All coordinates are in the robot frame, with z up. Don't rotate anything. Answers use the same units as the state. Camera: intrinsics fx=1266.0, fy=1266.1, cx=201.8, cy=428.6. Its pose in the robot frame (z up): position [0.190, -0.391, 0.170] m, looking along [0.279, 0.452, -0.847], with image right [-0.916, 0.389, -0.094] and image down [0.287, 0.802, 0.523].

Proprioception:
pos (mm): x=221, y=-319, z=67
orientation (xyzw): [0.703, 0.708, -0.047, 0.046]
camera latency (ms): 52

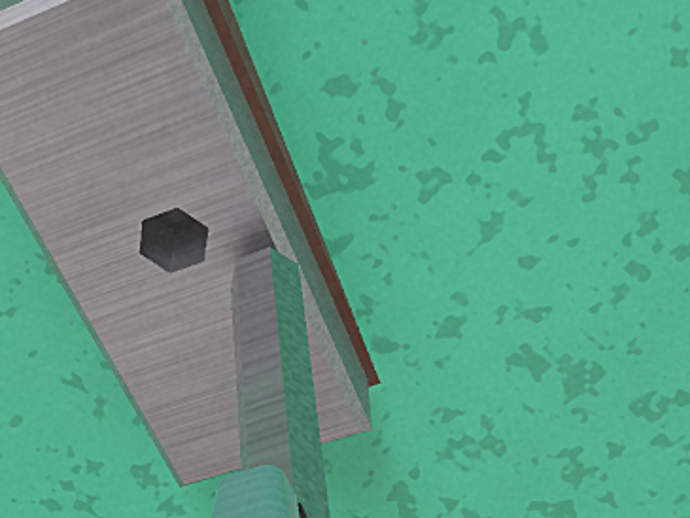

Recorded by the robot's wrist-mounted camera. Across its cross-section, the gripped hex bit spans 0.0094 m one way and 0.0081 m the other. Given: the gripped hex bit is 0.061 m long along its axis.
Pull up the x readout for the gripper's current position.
221 mm
